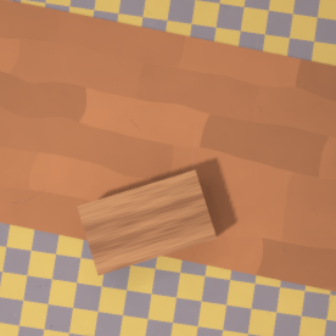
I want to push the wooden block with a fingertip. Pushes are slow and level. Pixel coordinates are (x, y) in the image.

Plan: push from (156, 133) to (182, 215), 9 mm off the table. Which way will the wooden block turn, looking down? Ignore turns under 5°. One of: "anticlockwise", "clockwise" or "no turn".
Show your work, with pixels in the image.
In the image, it goes mostly down.
The center of mass is at (148, 223).
The push's line passes right of the center of mass.
Pushing down, right of the center of mass, turns it clockwise.
Answer: clockwise
